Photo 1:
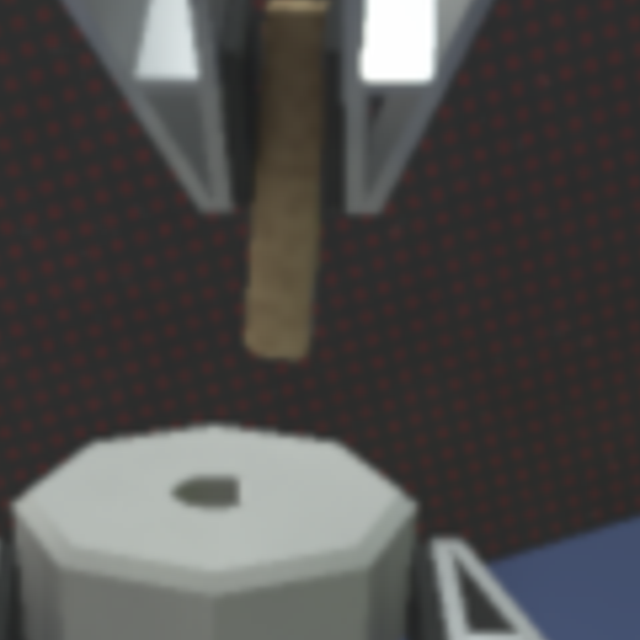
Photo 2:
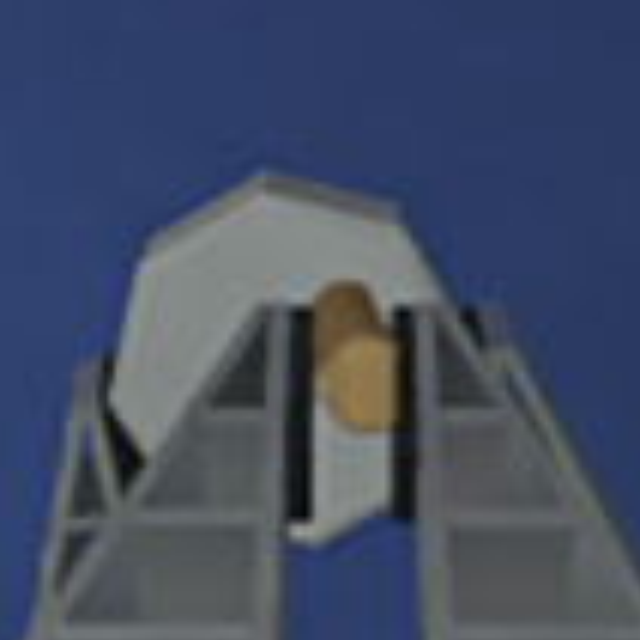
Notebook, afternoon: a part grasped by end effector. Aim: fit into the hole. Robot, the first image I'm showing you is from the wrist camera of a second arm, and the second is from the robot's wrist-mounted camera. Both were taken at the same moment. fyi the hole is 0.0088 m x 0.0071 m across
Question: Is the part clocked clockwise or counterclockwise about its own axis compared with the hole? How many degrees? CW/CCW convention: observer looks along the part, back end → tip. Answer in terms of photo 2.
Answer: Clockwise, 7.8°
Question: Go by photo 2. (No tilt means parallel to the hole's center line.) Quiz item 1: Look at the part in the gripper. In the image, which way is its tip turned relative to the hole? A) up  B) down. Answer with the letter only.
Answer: B
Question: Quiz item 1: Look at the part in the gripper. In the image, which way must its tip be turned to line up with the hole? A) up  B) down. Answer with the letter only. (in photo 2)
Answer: A
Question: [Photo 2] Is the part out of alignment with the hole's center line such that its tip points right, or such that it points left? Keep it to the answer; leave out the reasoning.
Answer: Left
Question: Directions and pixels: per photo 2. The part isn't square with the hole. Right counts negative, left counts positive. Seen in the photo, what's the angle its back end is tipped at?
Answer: -2.4°
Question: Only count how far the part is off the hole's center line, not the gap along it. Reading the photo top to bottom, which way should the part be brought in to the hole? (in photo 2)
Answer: Toward the bottom
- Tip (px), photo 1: (285, 350)
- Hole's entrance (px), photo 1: (214, 491)
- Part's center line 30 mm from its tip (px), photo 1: (307, 37)
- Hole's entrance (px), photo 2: (289, 378)
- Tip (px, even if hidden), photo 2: (345, 318)
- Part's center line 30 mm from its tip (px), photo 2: (366, 379)
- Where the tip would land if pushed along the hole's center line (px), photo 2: (343, 292)
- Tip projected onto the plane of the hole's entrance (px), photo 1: (282, 459)
